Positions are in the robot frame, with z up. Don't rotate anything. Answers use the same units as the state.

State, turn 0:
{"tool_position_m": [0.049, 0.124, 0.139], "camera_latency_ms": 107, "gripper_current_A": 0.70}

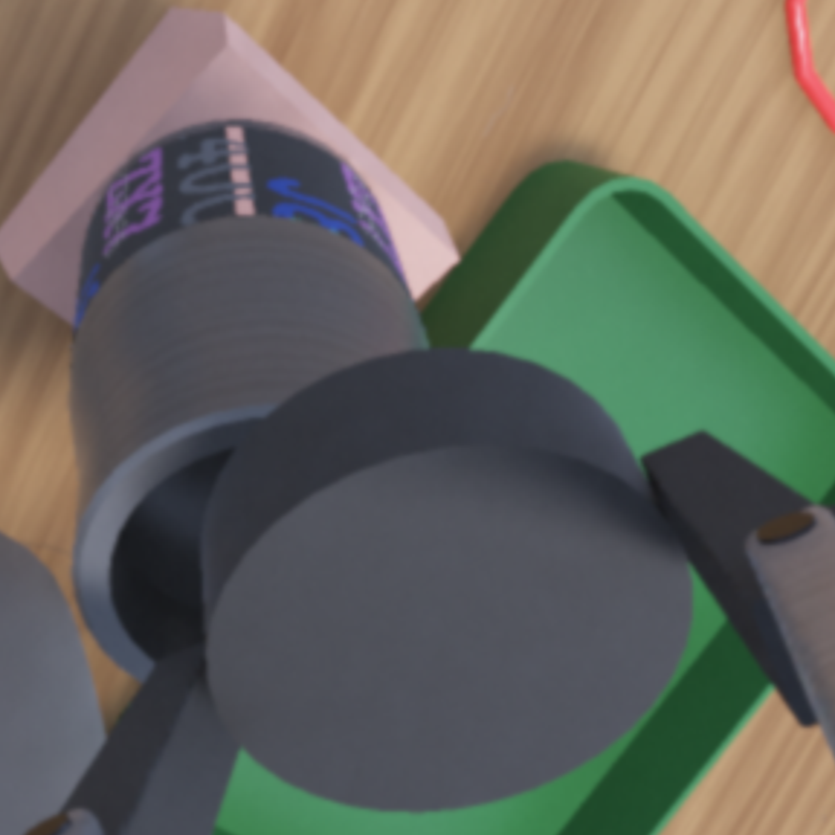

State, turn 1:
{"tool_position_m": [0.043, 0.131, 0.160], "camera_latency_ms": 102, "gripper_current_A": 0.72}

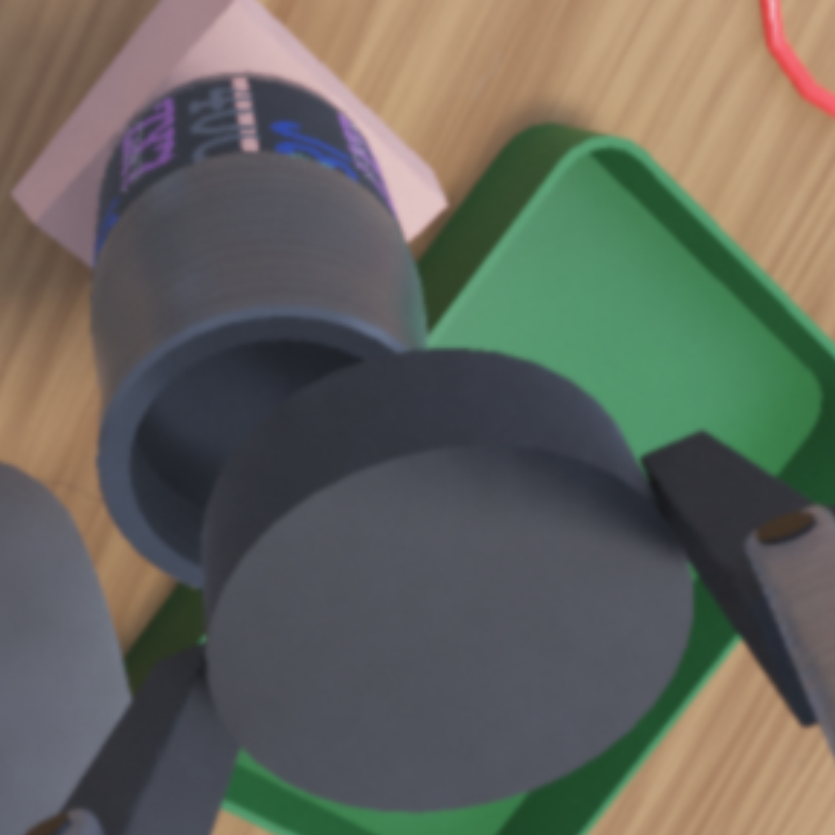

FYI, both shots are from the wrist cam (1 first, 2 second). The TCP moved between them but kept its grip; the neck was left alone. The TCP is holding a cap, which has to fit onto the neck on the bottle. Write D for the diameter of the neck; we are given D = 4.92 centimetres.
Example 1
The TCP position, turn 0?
[0.049, 0.124, 0.139]
